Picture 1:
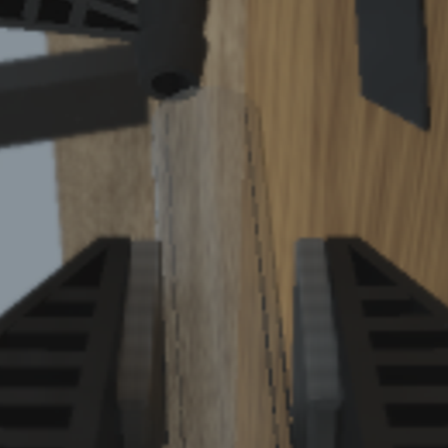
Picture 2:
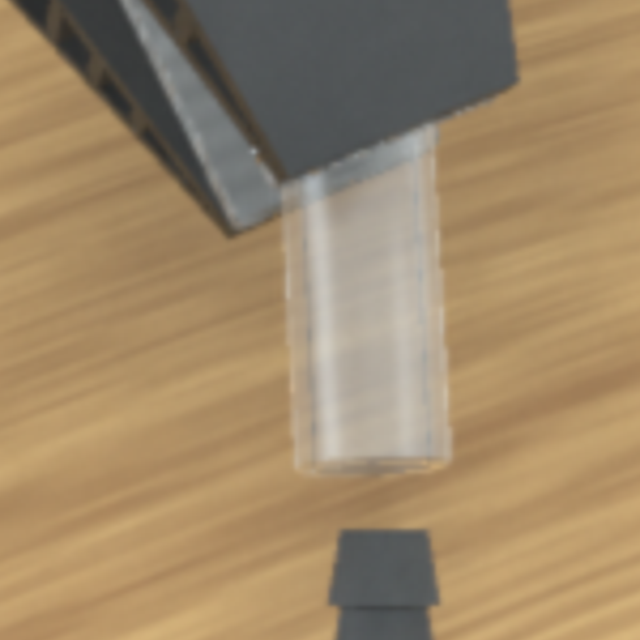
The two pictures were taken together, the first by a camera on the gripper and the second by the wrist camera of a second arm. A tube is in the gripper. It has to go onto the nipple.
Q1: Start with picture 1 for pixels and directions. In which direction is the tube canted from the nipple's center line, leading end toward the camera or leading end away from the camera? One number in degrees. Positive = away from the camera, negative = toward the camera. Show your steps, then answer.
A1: Leading end at (206, 119)
30 mm back along its center line: (229, 434)
If it were straight, that would be at (204, 440)
The difference has a component of 5.6 px toward the camera
At about 5.1 px/mm, that's 5.6 / 5.1 = 1.1 mm
Its tail end leans asin(1.1 / 30) = 2° that way, so its leading end points away from the camera
Answer: +2
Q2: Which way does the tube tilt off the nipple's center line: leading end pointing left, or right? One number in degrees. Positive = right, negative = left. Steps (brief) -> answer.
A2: Leading end at (206, 119)
30 mm back along its center line: (229, 434)
If it were straight, that would be at (204, 440)
The difference has a component of 24.4 px right
At about 13.3 px/mm, that's 24.4 / 13.3 = 1.8 mm
Its tail end leans asin(1.8 / 30) = 3° that way, so its leading end points left
Answer: -3
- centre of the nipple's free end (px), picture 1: (170, 84)
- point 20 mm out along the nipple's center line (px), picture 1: (165, 281)
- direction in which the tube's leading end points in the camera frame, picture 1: [-0.07, -0.84, 0.54]
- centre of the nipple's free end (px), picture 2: (383, 529)
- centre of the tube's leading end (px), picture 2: (373, 469)
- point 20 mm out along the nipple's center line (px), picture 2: (383, 197)
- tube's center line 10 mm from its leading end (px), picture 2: (365, 309)
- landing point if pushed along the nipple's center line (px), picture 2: (373, 530)
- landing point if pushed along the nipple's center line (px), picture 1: (206, 85)
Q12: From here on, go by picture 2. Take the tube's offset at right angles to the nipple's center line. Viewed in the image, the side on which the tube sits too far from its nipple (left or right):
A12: Left
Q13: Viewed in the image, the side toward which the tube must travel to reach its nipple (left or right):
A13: Right
